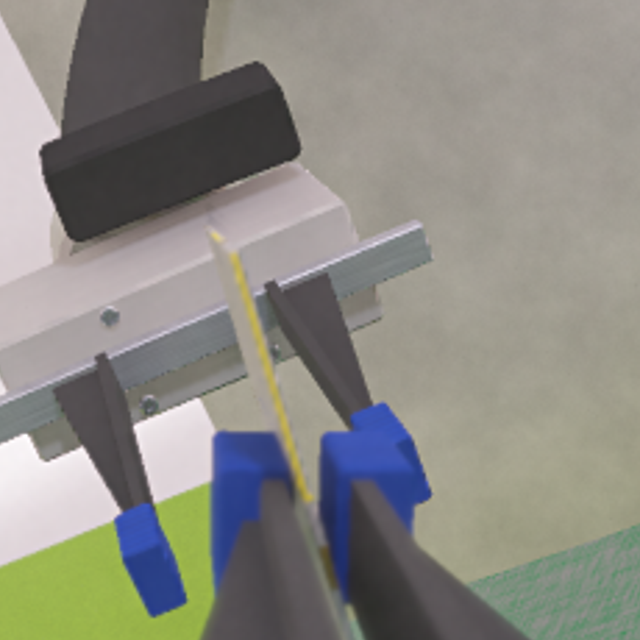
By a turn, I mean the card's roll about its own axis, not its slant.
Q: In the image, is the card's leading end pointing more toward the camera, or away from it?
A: Away
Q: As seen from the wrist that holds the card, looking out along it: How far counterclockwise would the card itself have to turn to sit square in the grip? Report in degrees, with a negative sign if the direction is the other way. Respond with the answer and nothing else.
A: -18
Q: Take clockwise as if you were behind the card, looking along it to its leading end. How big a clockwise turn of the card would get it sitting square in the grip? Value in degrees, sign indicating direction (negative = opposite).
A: 18
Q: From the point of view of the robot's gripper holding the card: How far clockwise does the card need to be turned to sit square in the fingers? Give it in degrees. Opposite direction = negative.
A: 18
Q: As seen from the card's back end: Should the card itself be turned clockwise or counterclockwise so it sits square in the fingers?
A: Clockwise
